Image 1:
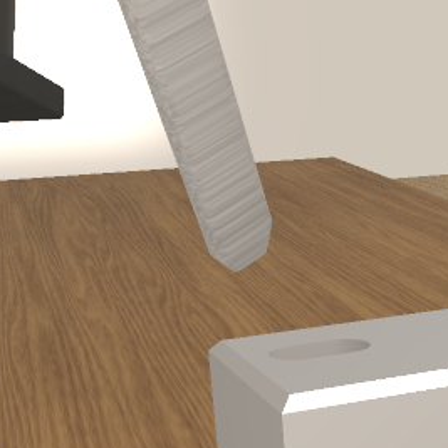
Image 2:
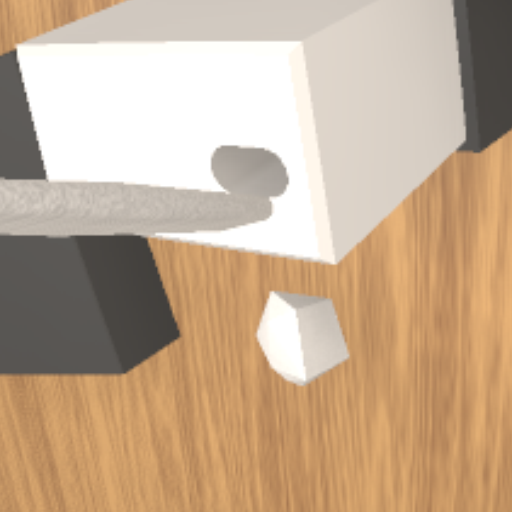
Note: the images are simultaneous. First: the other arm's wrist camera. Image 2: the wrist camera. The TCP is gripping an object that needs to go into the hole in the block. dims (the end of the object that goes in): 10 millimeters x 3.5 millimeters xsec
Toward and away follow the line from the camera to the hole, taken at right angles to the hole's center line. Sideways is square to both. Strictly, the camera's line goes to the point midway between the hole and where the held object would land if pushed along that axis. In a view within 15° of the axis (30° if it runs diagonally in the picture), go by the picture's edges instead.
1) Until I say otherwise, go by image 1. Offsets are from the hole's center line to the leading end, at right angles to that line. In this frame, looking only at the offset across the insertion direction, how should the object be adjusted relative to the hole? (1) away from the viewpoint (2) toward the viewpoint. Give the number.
1
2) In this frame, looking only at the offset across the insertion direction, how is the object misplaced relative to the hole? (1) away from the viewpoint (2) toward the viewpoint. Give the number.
2
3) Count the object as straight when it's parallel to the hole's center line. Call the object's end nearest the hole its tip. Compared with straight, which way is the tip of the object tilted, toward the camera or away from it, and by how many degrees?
Away from the camera, 31°
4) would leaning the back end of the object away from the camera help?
yes
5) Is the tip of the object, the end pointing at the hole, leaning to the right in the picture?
Yes
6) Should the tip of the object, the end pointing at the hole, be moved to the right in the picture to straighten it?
No
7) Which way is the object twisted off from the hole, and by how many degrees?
Counterclockwise, 15°
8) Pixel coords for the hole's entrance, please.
(319, 349)
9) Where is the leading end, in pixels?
(248, 259)
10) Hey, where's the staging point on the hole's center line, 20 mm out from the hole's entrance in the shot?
(310, 210)
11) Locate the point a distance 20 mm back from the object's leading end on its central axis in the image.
(207, 135)
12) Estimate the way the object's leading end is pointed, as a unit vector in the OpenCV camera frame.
[0.18, 0.68, 0.71]
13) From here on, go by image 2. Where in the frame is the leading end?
(248, 214)
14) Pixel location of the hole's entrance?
(248, 171)
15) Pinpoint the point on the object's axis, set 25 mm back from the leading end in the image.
(188, 212)
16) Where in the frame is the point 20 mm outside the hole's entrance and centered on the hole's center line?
(172, 224)
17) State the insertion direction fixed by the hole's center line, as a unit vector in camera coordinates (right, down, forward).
[0.54, -0.39, 0.75]
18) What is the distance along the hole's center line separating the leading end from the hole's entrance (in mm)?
14
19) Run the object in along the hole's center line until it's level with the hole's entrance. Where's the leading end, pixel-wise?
(298, 175)
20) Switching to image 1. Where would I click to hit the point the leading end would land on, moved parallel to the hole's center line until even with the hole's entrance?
(256, 358)
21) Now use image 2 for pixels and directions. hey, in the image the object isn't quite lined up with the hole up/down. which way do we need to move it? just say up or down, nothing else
up
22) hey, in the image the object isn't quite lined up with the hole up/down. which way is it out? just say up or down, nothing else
down
